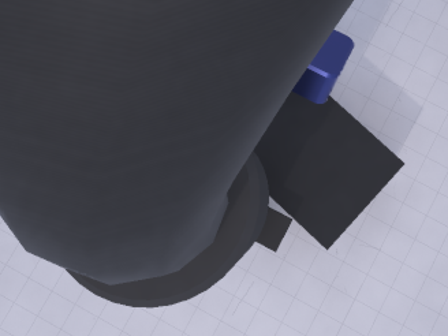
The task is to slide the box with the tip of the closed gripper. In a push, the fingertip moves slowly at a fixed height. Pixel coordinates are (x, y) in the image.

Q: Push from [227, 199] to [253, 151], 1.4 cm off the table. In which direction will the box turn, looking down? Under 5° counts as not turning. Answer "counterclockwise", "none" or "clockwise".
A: clockwise
